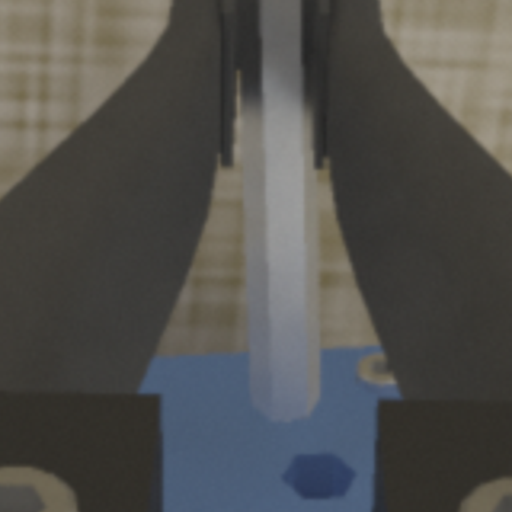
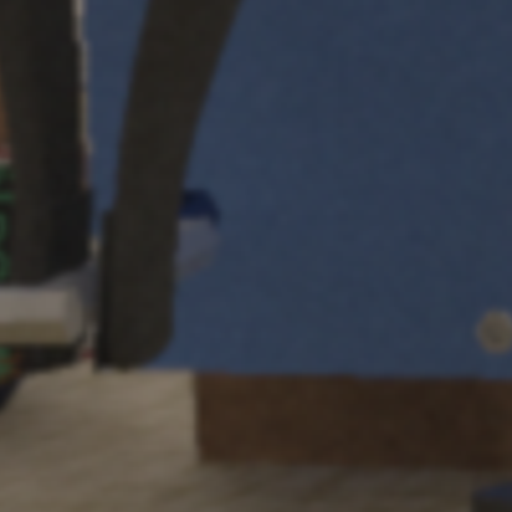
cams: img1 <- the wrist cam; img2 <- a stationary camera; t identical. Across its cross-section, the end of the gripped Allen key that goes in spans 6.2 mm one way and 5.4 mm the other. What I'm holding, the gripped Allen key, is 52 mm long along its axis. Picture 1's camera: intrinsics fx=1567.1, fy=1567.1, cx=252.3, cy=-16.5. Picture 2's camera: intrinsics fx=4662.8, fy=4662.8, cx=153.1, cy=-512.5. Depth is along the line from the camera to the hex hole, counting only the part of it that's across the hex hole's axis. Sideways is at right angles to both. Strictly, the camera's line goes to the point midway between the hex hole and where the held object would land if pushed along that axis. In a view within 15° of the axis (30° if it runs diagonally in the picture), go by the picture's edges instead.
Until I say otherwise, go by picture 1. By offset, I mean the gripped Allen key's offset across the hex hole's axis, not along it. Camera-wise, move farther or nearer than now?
Nearer
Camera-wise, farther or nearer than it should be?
Farther
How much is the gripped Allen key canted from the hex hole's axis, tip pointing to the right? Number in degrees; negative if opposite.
+2.1
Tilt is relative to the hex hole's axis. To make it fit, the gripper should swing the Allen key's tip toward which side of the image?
Left
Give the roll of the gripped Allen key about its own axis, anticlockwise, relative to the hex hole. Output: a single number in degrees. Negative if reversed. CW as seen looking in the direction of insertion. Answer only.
+1.9
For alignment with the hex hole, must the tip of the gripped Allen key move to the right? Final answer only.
yes
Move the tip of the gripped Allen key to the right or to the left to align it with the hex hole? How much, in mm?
right, 3.1 mm
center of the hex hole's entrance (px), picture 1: [319, 475]
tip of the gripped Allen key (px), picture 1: [285, 403]
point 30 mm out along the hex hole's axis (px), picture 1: [328, 178]
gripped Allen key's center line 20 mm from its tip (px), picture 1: [280, 206]
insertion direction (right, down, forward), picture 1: [-0.01, 0.93, 0.38]
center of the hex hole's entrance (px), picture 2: [195, 214]
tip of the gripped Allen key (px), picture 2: [199, 241]
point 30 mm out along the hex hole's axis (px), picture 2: [97, 254]
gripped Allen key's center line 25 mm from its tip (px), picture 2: [125, 277]
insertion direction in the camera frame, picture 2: [0.38, -0.01, 0.93]
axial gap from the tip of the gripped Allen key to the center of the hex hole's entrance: 6.3 mm
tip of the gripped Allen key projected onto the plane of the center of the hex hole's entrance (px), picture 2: [218, 232]
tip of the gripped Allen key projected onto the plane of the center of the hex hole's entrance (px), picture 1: [284, 461]
